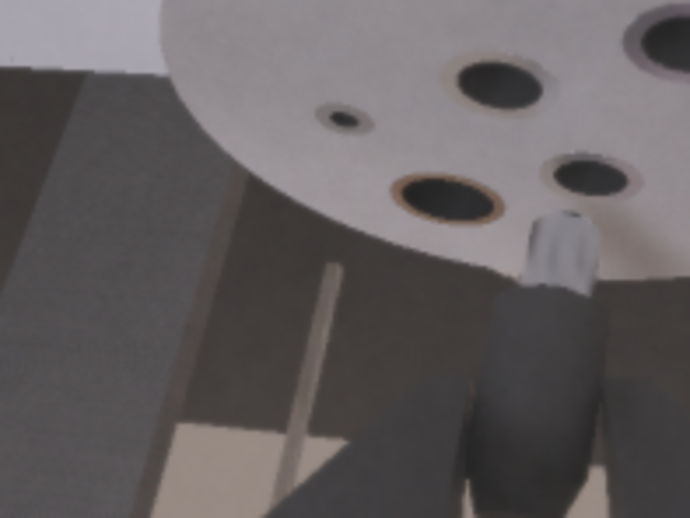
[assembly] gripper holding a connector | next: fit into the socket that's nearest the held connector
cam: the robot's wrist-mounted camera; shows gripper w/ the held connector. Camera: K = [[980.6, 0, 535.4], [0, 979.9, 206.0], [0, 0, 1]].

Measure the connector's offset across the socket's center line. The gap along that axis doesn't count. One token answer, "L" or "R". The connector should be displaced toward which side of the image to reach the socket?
R
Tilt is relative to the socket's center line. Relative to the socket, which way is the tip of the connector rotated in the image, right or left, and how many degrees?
Right, 3 degrees
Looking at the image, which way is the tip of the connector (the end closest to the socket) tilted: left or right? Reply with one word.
right
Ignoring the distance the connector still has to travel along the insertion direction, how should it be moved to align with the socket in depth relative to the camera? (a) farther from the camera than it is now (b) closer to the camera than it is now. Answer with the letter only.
b
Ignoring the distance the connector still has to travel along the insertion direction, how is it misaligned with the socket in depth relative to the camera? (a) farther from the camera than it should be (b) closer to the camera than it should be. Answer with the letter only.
a
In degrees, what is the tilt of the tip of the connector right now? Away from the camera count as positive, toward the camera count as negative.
+3°
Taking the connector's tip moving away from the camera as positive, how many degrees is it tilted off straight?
3°
